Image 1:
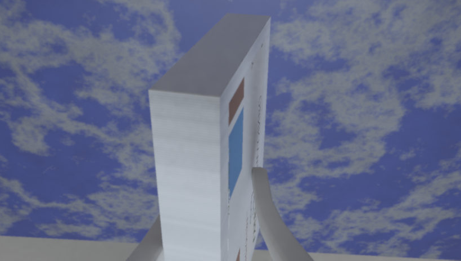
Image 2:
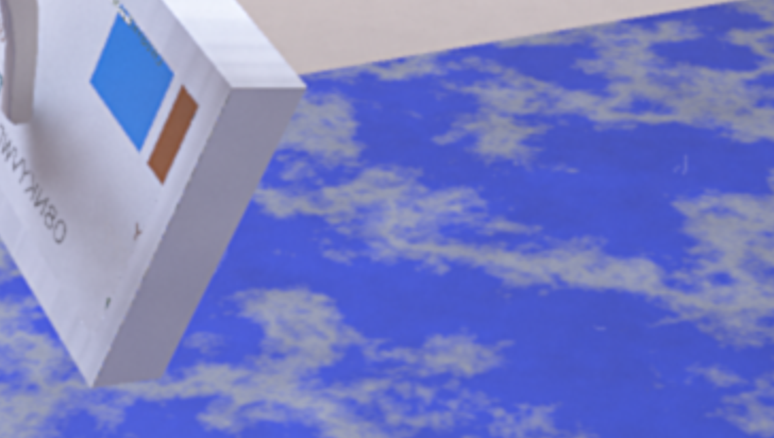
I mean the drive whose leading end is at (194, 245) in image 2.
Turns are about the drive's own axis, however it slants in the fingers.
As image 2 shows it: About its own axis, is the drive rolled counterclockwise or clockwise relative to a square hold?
Clockwise
